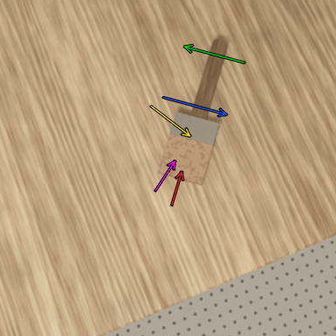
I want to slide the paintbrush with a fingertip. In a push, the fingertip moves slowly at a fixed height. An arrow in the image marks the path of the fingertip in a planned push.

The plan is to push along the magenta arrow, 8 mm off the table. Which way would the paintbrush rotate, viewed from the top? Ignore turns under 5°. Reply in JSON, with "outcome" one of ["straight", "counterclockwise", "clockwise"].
{"outcome": "straight"}
